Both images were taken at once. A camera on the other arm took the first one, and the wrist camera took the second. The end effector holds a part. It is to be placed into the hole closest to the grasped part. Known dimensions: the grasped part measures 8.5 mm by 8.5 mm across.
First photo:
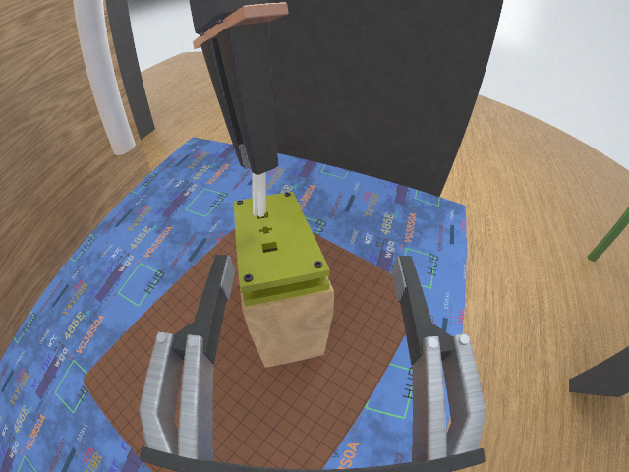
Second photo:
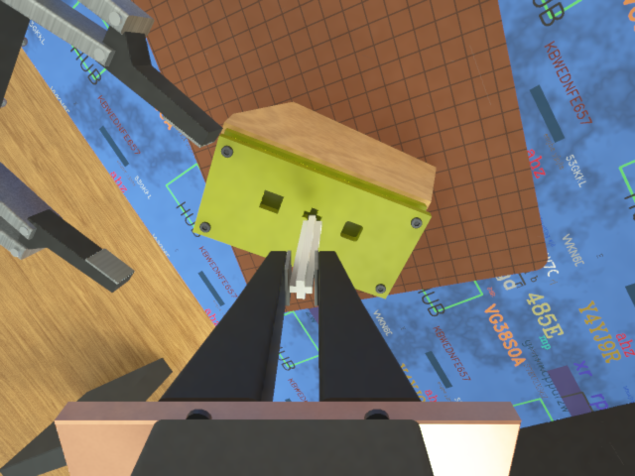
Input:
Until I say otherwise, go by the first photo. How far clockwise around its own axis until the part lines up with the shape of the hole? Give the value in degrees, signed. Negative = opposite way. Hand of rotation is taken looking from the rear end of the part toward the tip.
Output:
21
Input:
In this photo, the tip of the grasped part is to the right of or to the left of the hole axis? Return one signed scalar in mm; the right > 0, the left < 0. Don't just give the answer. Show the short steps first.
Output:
Tip at [259, 213], hole at [265, 229]
Gap along the axis ≈ 13.6 mm
Pushed straight in, it lands at [261, 230]
Its miss has a component of 4.0 px to the left
Scale that way ≈ 1.41 px/mm
Offset = 4.0 / 1.41 = 2.8 mm
So: -2.8
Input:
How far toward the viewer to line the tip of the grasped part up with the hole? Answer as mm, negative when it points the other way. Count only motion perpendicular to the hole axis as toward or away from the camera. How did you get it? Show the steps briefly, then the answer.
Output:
The first photo: tip at [259, 213], hole at [265, 229]
The second photo: tip at [312, 223], hole at [312, 216]
Let g be the gap along the axis, d the offset away from the first photo's camera, and s the offset to the right in the first photo
s ≈ -2.8 mm
In the first photo it looks 11.3 mm out along the axis: 0.84 g + 0.54 d = 11.3
In the second photo it looks 0.6 mm across the axis (right is positive): 0.96 d - 0.28 s = 0.6
Solving: g = 13.6 mm, d = -0.2 mm
So: -0.2
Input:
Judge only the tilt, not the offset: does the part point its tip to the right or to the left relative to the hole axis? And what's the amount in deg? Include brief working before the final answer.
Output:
Tip at [259, 213]
20 mm back along its center line: [258, 187]
If it were straight, that would be at [255, 187]
The difference has a component of 3.4 px to the right
At about 1.54 px/mm, that's 3.4 / 1.54 = 2.2 mm
Its rear end leans asin(2.2 / 20) = 6° that way, so its tip points to the left
So: left, 6°
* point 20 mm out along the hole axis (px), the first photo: [262, 205]
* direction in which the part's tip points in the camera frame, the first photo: [-0.08, 0.83, 0.55]
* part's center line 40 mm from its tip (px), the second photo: [302, 277]
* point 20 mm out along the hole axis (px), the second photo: [309, 235]
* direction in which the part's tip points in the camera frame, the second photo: [0.08, -0.54, 0.84]
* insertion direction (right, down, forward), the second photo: [0.04, -0.45, 0.89]
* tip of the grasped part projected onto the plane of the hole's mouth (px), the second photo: [314, 212]
